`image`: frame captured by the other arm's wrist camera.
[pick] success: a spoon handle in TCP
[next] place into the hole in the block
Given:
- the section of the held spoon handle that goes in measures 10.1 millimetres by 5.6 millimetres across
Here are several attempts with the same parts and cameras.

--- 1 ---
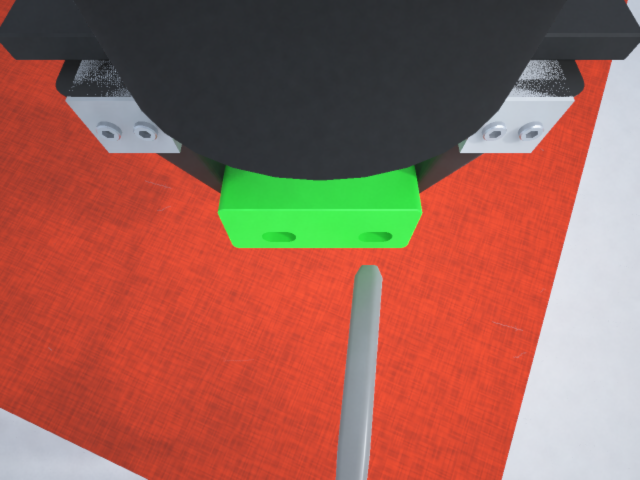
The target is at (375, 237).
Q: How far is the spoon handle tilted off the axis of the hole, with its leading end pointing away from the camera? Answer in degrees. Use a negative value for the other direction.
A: -8
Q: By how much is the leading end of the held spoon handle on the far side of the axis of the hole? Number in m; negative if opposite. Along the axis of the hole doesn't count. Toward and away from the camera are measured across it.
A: 0.0109
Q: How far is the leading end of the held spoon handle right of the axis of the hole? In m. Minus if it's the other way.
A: -0.0029
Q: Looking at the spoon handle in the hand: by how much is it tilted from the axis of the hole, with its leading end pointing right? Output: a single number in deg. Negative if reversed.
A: 9
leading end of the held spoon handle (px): (369, 266)
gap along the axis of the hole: 0.0056 m

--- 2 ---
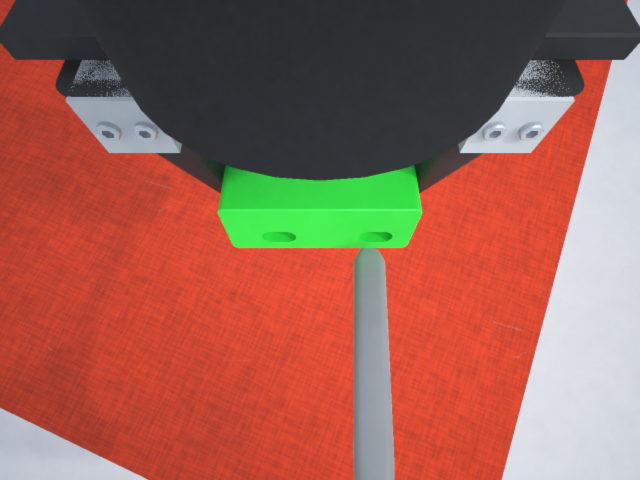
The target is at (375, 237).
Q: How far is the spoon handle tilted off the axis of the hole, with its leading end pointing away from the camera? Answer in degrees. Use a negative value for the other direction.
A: 1
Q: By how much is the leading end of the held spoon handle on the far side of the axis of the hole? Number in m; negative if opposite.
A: -0.0005
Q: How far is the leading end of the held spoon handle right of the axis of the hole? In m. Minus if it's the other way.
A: -0.0024
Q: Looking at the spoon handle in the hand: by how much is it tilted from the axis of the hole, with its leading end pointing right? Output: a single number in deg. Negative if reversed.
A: 3
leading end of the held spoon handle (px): (368, 250)
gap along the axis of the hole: 0.0050 m

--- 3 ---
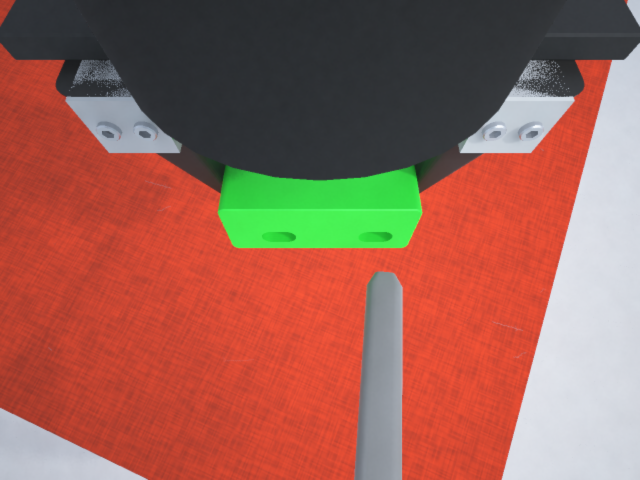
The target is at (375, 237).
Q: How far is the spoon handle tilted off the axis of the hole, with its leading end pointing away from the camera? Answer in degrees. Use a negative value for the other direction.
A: 6
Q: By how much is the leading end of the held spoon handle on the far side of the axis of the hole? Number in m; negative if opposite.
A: -0.0078
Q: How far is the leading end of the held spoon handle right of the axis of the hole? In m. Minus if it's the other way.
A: 0.0019
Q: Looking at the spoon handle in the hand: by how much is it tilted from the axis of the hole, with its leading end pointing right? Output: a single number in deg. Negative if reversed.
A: 6
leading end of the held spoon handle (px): (384, 274)
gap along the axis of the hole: 0.0168 m

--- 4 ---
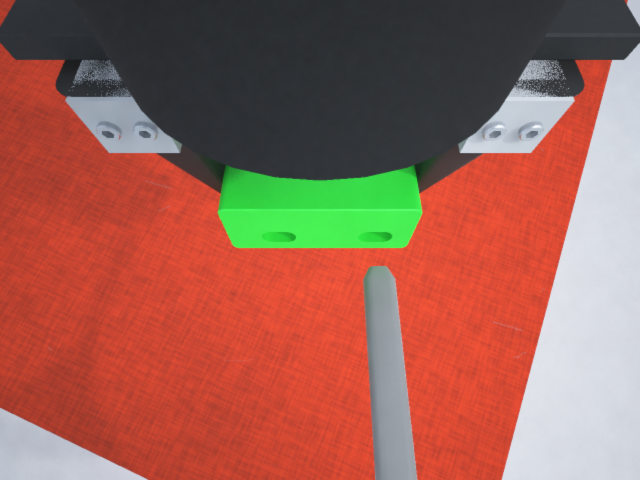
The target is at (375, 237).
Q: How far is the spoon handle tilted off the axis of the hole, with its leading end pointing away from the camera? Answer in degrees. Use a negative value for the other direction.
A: 0
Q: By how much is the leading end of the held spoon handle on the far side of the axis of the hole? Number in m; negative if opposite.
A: 0.0000
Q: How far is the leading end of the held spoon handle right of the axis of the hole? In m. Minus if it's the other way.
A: 0.0000
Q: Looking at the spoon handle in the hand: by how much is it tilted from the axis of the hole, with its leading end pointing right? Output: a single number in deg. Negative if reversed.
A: 0
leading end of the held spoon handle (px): (378, 268)
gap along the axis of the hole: 0.0113 m

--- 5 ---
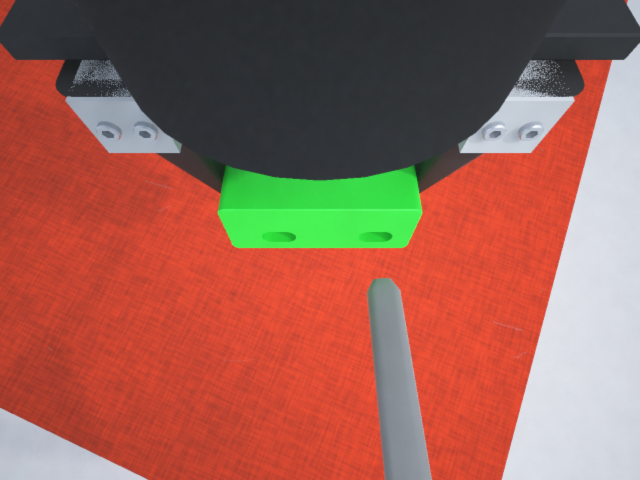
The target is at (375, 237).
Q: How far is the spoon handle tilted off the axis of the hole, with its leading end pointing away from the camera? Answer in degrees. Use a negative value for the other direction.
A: 10
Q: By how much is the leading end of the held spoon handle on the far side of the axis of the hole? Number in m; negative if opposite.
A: -0.0013
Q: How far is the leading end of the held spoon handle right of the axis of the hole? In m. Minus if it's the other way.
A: 0.0009
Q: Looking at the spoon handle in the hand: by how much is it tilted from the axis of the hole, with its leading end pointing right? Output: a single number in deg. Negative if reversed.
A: -2
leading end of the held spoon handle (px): (381, 281)
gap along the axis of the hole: 0.0162 m
